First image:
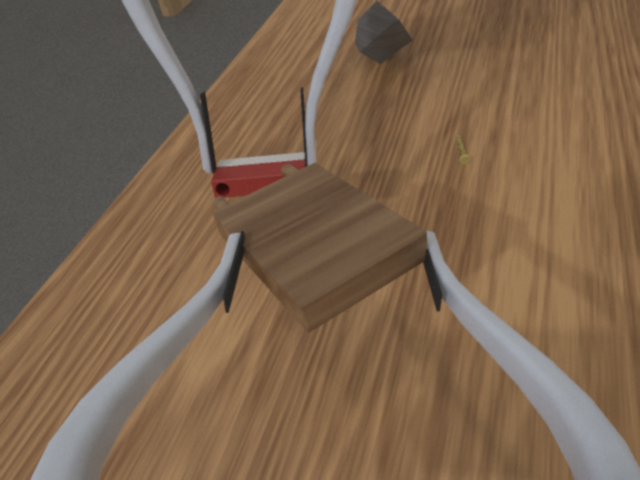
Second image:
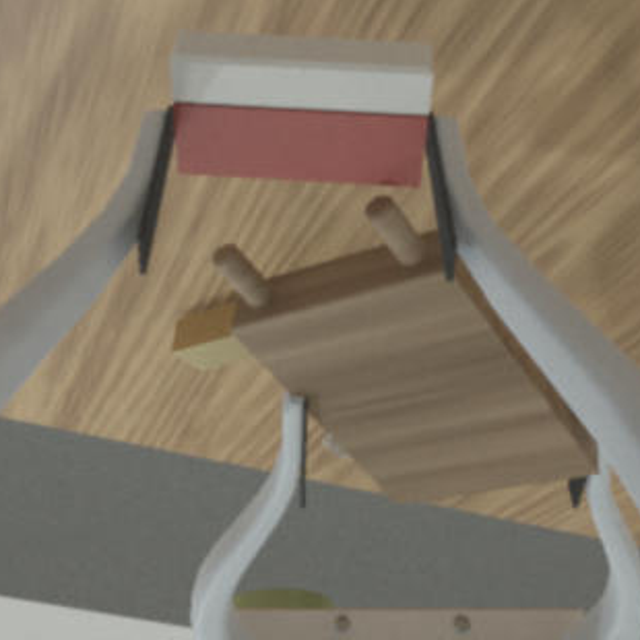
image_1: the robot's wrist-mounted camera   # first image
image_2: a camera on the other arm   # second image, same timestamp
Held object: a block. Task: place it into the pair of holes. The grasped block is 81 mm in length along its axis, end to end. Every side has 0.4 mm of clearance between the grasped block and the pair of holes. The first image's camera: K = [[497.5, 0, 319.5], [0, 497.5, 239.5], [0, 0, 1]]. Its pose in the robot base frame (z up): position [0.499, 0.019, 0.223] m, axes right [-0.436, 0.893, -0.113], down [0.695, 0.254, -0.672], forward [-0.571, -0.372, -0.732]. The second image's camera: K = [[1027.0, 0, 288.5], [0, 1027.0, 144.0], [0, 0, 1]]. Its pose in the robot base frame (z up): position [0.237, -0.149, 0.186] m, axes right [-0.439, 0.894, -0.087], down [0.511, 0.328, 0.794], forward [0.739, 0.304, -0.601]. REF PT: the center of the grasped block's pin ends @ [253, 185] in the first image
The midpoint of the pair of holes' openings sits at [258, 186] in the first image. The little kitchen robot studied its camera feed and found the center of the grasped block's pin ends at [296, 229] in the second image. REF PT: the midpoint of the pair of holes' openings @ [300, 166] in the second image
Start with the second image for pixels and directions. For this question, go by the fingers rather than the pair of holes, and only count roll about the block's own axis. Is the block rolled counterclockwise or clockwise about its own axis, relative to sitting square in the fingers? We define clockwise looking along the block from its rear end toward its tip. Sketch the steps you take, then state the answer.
Across its tip, its midline runs from [210, 256] to [390, 200]
Square in the fingers, that would run from [208, 271] to [390, 185]
So it's rolled about 12° counterclockwise
=> counterclockwise

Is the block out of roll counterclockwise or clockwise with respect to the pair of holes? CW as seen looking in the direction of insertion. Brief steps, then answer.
Across its tip, its midline runs from [210, 256] to [390, 200]
Matched to the pair of holes, that would run from [208, 265] to [391, 191]
So it's rolled about 7° counterclockwise
=> counterclockwise

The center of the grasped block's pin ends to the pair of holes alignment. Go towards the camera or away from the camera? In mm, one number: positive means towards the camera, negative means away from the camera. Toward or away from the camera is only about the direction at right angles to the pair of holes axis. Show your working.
The second image: tip at [296, 229], pair of holes at [300, 166]
The first image: tip at [253, 185], pair of holes at [258, 186]
Let g be the gap along the axis, d the offset away from the second image's camera, and s the offset to the right in the second image
s ≈ -0.4 mm
In the second image it looks 11.2 mm out along the axis: 0.78 g - 0.63 d = 11.2
In the first image it looks 0.4 mm out along the axis: 0.46 g + 0.84 d - 0.3 s = 0.4
Solving: g = 10.1 mm, d = -5.2 mm
=> -5.2
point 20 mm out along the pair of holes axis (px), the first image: [252, 207]
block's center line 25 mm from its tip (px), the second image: [366, 314]
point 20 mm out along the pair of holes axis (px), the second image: [298, 250]
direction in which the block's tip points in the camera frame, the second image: [-0.53, -0.68, -0.51]
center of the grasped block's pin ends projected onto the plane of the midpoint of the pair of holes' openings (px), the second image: [297, 185]
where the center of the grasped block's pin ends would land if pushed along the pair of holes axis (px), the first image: [256, 175]
